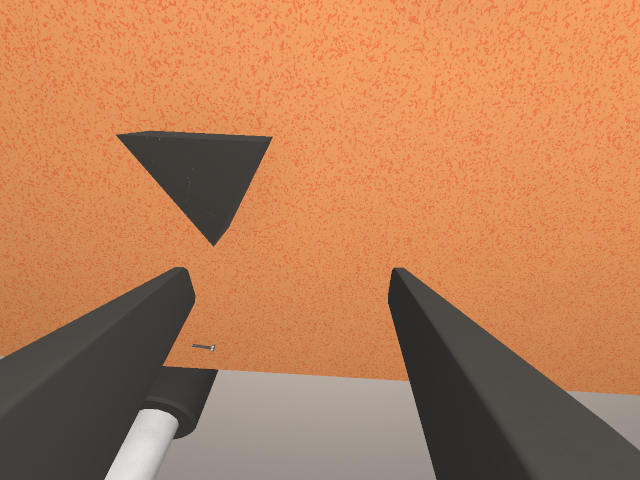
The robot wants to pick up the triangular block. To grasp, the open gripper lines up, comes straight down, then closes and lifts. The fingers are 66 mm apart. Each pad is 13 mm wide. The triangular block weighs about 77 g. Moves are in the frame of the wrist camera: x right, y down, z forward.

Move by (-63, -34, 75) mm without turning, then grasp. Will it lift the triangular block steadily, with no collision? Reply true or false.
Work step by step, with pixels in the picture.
Open fingertips: (154, 209) and (258, 209)
Their height above the table: 28 mm
Way in: clear.
The fingers overlap it by 3 mm from their tips.
They meet a corner or a slope.
That's too steep for friction to hold.
Answer: false

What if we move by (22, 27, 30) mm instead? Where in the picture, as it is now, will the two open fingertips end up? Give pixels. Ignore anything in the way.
(275, 330) and (420, 330)

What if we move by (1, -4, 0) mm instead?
(194, 270) and (391, 270)

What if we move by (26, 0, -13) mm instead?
(259, 291) and (494, 291)

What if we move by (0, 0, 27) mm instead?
(223, 272) and (372, 272)

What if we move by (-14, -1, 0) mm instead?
(149, 281) and (347, 281)

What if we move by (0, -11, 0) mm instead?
(191, 248) and (389, 248)

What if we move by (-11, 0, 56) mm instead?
(224, 265) and (342, 265)
